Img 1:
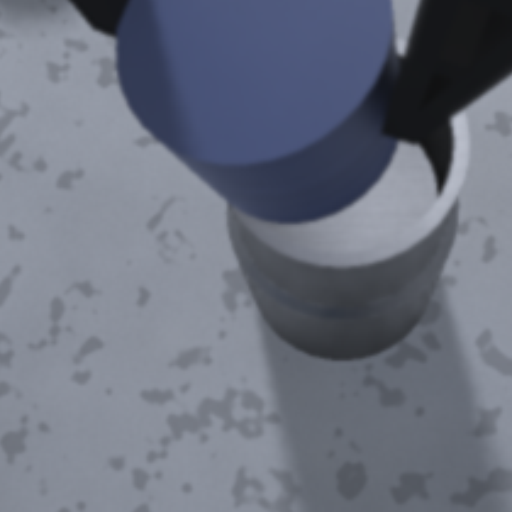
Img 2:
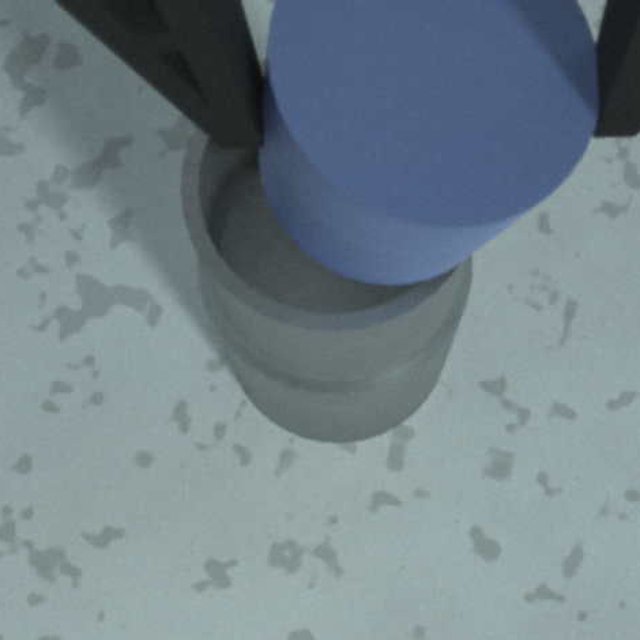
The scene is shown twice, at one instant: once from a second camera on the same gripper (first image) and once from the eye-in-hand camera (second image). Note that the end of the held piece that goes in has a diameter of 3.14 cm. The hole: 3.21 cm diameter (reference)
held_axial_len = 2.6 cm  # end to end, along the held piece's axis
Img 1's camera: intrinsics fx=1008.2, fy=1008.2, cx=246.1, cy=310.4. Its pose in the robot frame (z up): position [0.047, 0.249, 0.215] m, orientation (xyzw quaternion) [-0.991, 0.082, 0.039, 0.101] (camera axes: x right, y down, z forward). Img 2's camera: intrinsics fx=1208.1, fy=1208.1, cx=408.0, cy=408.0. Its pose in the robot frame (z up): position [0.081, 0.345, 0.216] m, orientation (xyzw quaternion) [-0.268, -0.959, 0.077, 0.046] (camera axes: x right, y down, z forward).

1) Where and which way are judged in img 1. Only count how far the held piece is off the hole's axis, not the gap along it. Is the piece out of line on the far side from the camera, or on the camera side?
On the far side from the camera, 1.7 mm.
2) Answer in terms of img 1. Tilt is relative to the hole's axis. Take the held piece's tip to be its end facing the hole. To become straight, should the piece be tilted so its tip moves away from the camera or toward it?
It should be tilted so its tip moves away from the camera.
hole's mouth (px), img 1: (340, 143)
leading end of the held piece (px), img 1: (297, 125)
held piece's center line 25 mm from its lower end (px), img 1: (252, 36)
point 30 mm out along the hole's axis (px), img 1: (340, 50)
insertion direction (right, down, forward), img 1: [0.09, 0.19, 0.98]
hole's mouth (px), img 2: (332, 184)
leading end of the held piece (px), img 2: (383, 164)
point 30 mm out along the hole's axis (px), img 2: (327, 73)
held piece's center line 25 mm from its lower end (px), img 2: (435, 69)
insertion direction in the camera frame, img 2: [-0.05, 0.17, 0.98]
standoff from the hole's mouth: 4.1 mm
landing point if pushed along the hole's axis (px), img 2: (382, 177)
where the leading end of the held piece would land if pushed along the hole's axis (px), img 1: (298, 136)
